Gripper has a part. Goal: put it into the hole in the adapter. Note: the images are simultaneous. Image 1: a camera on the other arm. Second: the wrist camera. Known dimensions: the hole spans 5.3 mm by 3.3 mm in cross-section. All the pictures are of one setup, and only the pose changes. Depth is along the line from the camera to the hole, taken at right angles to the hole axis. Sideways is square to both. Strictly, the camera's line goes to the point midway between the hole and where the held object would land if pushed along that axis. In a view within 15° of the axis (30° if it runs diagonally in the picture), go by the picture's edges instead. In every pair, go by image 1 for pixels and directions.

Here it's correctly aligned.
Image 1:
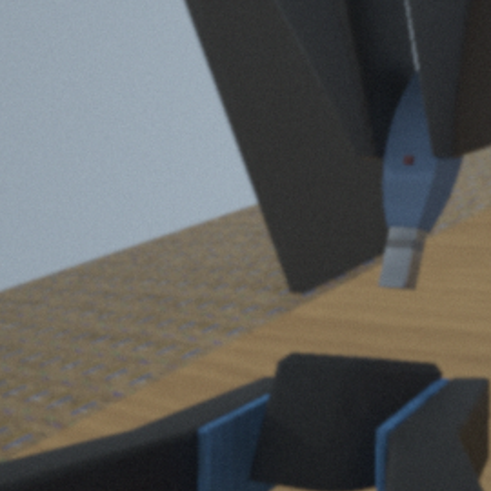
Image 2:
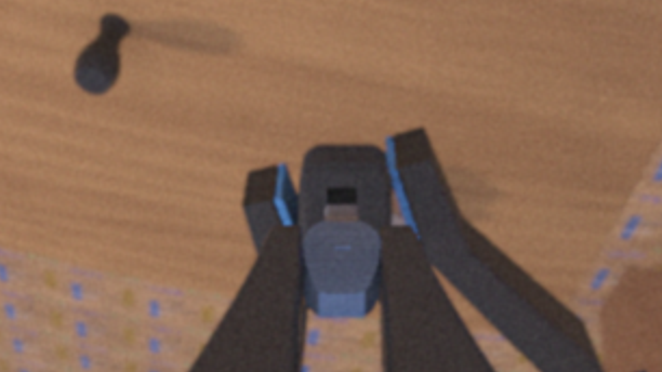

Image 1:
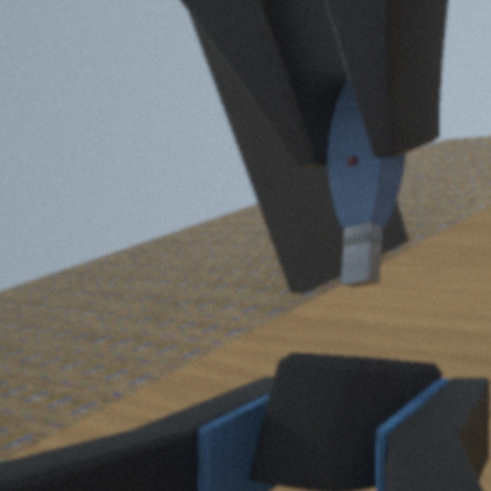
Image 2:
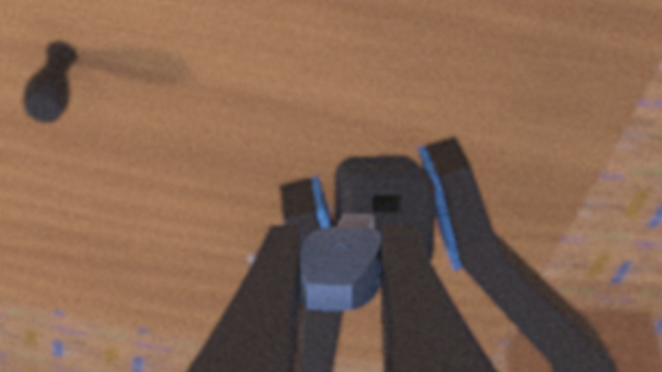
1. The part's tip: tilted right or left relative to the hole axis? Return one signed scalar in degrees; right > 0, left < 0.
9
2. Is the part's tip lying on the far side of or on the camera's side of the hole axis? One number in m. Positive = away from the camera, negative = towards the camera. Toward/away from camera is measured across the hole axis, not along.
0.0039
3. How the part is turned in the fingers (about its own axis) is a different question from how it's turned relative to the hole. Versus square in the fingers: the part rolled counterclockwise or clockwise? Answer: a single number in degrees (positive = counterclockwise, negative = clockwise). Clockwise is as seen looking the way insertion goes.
0

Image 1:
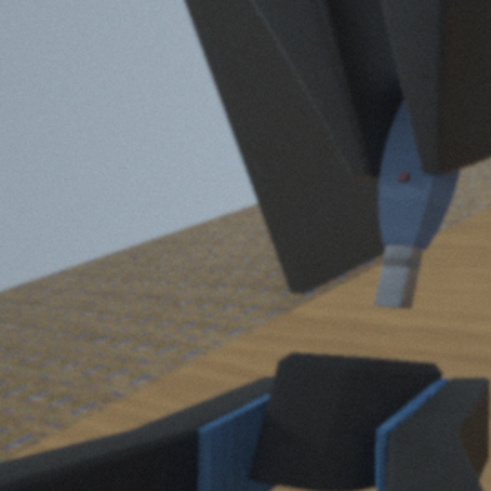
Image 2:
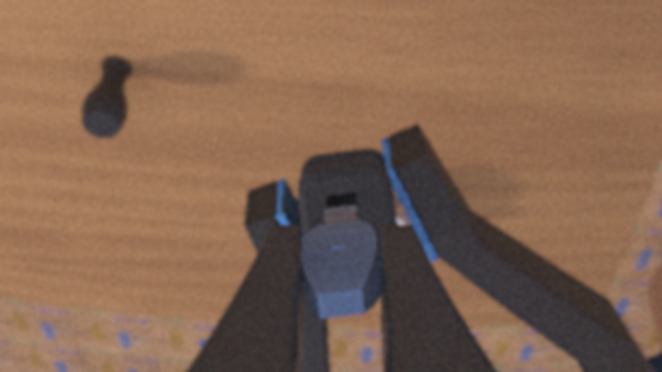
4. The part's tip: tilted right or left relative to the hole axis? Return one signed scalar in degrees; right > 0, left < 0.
0
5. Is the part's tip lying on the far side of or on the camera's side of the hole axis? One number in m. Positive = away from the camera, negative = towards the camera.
0.0000
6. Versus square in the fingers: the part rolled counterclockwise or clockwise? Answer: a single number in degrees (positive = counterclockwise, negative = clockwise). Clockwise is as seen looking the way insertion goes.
7

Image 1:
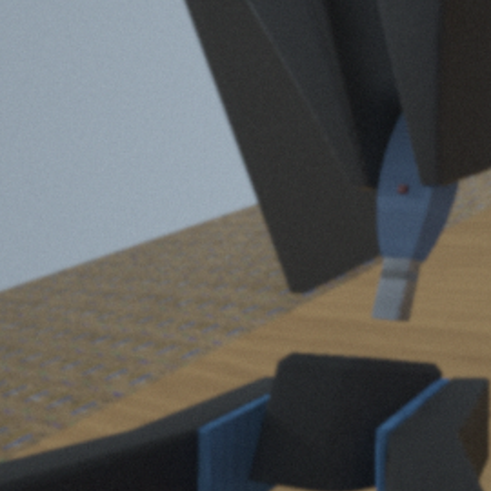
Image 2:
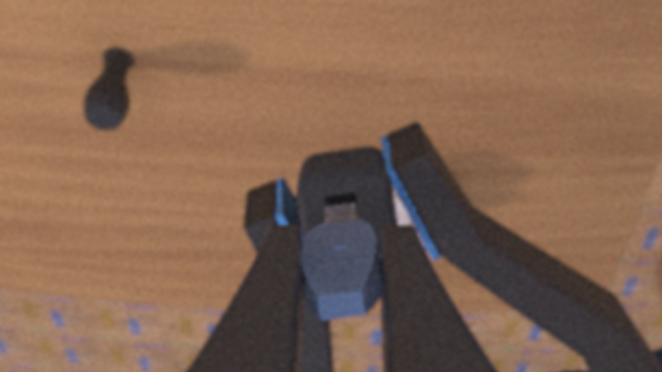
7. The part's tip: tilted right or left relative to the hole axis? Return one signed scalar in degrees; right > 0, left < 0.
0
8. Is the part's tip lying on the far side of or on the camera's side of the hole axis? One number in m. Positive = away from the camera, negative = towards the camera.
0.0000
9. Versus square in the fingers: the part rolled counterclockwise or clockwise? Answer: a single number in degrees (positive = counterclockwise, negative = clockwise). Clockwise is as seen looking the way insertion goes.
8

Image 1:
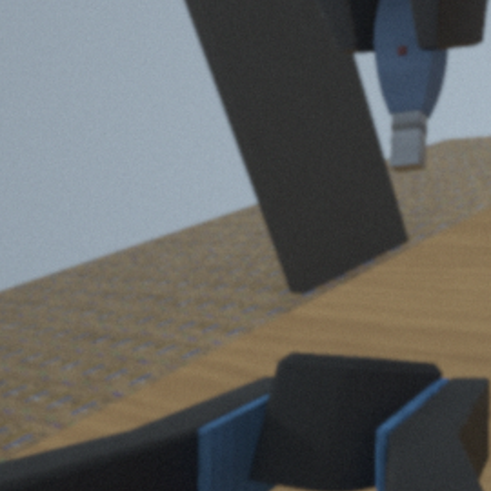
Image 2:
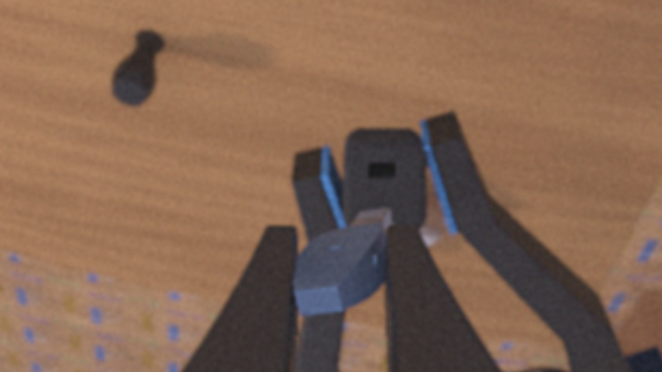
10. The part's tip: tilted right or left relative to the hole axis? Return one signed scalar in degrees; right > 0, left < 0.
9
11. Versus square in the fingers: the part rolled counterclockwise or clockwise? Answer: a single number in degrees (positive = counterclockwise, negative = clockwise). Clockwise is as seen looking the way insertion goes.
12

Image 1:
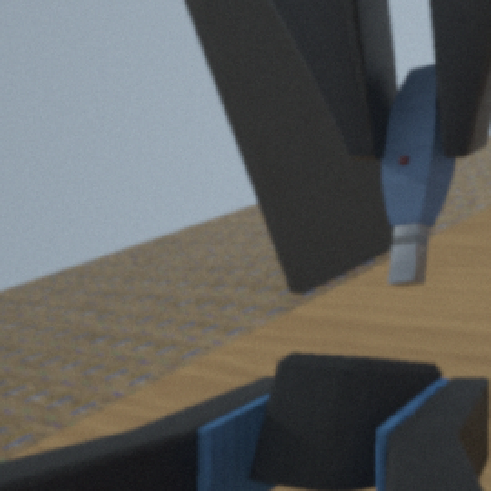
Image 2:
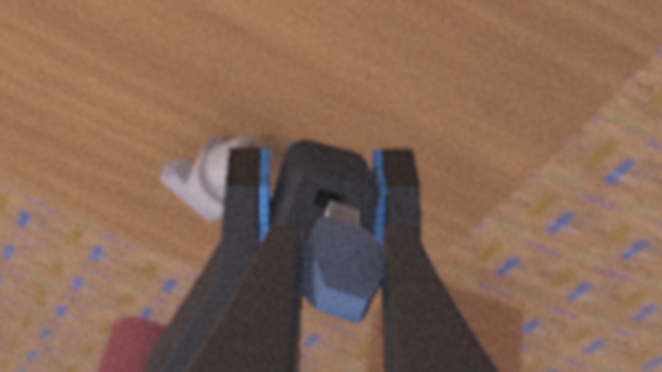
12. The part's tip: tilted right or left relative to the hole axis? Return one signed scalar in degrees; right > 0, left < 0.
5
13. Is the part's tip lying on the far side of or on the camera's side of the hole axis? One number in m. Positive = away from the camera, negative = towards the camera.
0.0016
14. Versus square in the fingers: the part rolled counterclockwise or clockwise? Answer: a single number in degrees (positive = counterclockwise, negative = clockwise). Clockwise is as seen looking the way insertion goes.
-21
